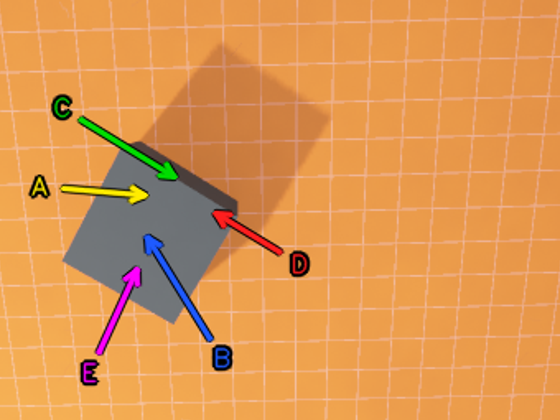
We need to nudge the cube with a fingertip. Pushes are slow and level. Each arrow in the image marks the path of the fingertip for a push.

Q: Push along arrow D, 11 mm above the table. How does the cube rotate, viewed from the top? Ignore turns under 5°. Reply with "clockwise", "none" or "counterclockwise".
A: counterclockwise
